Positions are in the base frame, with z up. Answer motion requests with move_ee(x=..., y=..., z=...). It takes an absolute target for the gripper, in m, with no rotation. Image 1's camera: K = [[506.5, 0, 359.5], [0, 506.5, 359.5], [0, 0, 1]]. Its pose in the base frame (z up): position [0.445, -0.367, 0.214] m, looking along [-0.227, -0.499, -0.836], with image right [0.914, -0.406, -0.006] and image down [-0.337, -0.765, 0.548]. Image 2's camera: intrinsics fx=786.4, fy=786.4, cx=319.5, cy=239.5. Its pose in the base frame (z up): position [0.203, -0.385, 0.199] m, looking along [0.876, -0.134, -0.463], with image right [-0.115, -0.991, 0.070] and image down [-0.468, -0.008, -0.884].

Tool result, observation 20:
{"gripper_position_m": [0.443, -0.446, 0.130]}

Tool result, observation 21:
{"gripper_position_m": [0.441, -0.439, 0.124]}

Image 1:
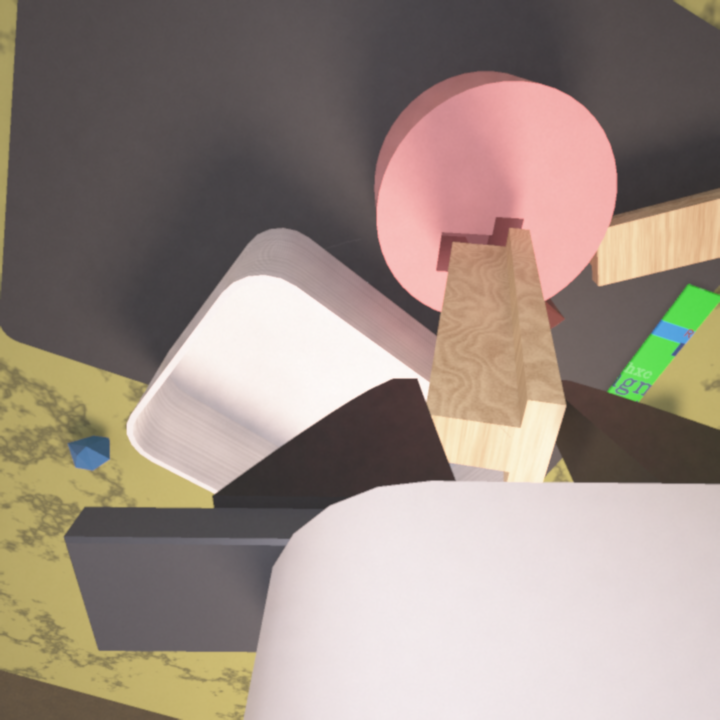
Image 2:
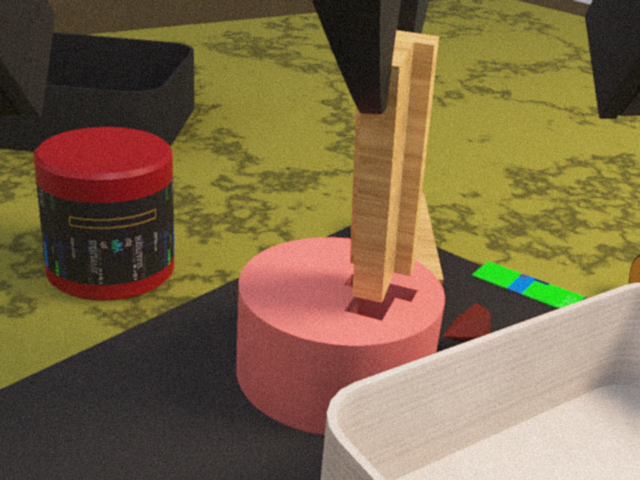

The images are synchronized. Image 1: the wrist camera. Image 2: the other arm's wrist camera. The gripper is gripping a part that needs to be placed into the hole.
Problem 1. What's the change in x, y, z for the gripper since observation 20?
[-0.002, 0.007, -0.006]
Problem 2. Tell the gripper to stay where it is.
move_ee(x=0.441, y=-0.439, z=0.124)
